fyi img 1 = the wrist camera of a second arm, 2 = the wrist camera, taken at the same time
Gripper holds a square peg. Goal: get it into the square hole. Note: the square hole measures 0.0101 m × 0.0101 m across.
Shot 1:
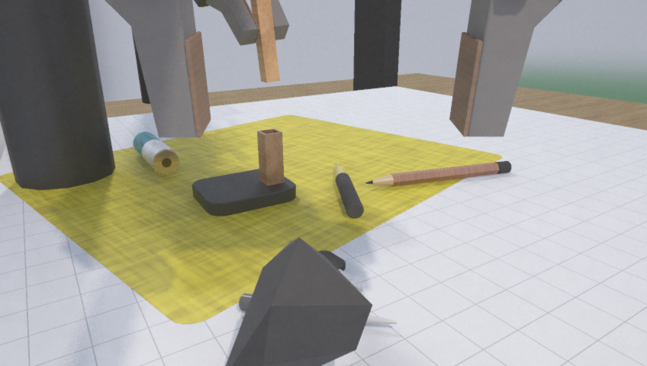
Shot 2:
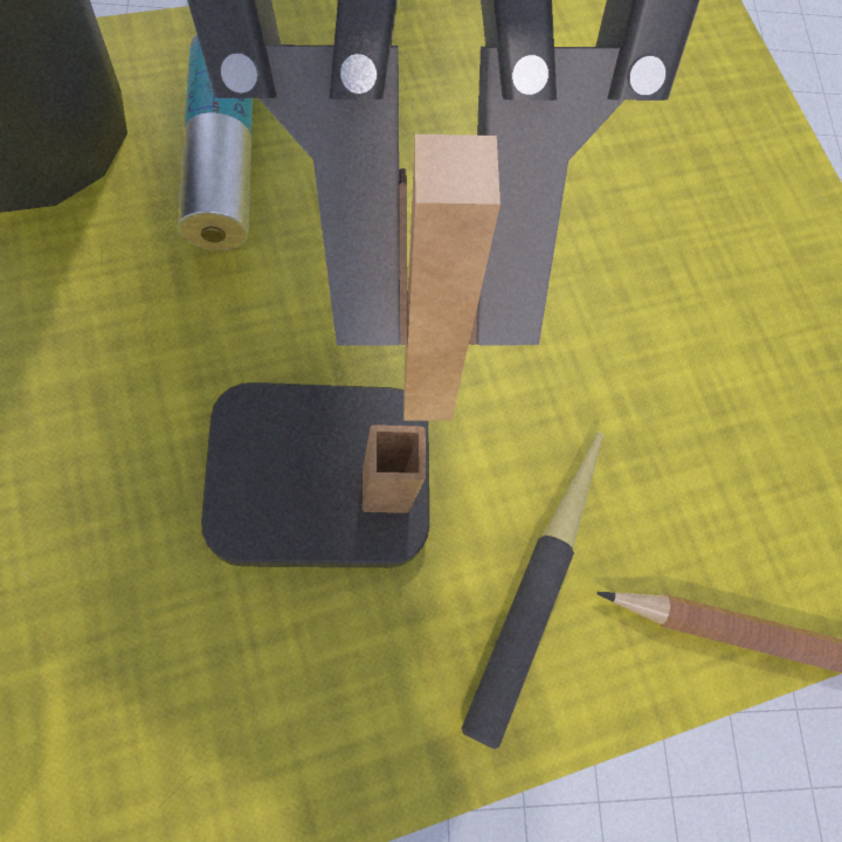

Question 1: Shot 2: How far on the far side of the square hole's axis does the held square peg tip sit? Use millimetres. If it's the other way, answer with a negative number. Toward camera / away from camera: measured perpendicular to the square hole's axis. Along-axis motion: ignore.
1.9
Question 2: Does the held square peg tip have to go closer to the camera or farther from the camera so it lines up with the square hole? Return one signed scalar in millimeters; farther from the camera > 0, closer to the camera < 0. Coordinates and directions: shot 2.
-1.9
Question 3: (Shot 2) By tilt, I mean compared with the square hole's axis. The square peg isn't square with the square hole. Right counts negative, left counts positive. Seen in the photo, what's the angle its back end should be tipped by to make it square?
-4.6°
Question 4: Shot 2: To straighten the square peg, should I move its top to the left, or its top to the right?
Top to the right
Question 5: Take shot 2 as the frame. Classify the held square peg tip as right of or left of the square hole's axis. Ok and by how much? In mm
right, 2.4 mm
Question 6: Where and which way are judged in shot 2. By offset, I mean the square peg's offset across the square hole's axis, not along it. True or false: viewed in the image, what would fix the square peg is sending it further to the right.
False
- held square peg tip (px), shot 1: [270, 81]
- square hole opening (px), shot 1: [269, 131]
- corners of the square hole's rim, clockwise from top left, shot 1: [259, 130], [273, 129], [279, 132], [265, 134]
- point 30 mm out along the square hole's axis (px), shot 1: [267, 86]
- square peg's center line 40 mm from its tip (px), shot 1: [262, 15]
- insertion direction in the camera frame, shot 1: [0.01, 0.94, 0.34]
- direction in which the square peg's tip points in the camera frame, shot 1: [0.08, 0.92, 0.37]
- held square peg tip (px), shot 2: [427, 398]
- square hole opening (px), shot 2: [397, 452]
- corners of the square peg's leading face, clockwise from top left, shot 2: [403, 376], [450, 376], [451, 420], [403, 420]
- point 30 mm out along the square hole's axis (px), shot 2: [411, 407]
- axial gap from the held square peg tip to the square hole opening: 32.8 mm
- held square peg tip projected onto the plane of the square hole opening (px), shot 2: [409, 447]
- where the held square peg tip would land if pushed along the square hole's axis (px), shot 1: [272, 130]
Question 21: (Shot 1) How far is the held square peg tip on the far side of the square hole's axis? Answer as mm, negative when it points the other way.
2.2
